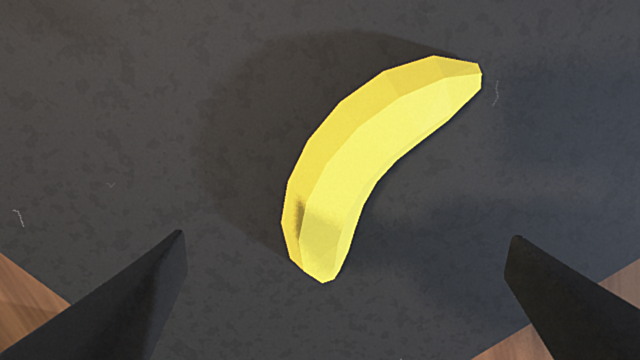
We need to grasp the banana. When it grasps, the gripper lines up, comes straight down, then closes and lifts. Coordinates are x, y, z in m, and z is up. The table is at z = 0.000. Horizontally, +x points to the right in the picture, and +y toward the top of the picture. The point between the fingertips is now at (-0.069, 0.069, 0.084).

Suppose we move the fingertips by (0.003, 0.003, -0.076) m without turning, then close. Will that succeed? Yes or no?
Yes

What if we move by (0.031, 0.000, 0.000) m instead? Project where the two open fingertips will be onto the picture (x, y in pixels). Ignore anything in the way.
(296, 250) and (615, 255)

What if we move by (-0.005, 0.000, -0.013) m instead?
(179, 228) and (473, 233)

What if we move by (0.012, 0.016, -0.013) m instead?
(234, 178) and (540, 183)
